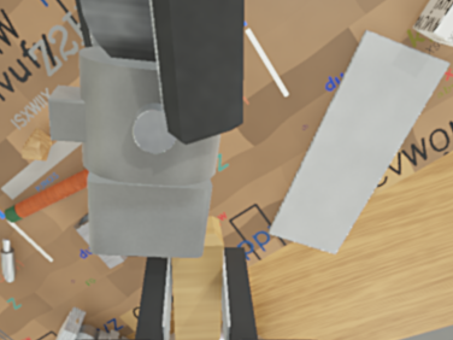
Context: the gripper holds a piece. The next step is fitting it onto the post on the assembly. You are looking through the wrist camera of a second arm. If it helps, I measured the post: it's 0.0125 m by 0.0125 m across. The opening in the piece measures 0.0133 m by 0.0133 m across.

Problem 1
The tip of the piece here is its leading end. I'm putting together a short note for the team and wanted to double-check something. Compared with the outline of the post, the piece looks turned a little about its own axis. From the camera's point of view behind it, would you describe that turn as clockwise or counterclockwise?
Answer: Counterclockwise
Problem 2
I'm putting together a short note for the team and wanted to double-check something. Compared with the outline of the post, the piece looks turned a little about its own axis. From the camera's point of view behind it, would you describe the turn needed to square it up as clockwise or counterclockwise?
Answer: Clockwise
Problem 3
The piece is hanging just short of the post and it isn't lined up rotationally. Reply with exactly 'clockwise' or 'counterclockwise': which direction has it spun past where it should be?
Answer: counterclockwise
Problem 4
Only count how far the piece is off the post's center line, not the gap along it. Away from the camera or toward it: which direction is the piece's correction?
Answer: Away from the camera.
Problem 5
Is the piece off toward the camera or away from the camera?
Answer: toward the camera
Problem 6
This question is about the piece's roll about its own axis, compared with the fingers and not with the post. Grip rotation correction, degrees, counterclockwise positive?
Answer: +25°
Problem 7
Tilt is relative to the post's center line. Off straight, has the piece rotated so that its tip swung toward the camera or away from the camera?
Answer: Toward the camera
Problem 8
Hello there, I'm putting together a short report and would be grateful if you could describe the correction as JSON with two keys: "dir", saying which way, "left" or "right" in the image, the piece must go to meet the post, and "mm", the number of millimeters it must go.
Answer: {"dir": "right", "mm": 11.6}
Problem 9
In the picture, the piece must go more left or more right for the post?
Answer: More right
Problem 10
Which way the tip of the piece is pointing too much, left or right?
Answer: It points too much to the left.
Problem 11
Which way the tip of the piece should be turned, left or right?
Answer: It should be turned to the right.
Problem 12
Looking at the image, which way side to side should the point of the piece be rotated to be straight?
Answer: Right
